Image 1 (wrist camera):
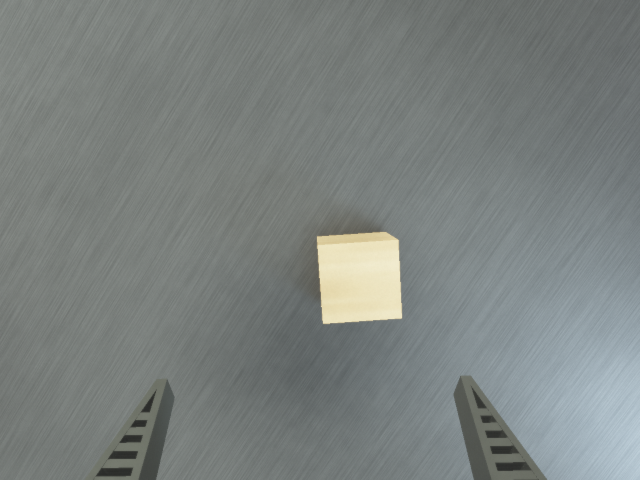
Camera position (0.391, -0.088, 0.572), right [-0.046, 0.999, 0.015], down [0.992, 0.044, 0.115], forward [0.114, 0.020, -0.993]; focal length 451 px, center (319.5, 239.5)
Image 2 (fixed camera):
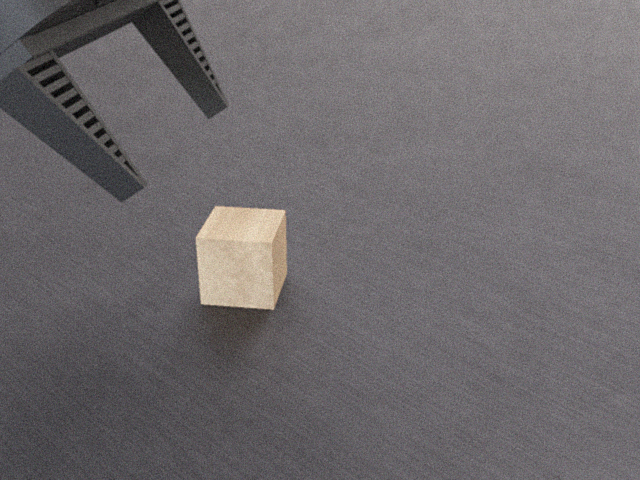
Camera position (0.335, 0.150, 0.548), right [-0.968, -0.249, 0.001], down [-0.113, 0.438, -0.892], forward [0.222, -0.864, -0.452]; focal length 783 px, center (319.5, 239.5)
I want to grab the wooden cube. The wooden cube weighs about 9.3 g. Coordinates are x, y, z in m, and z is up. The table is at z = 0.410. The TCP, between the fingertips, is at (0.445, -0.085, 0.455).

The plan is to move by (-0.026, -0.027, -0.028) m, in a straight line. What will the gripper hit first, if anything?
The wooden cube

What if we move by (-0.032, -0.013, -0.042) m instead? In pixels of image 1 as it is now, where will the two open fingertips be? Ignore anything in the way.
(171, 248) and (390, 247)
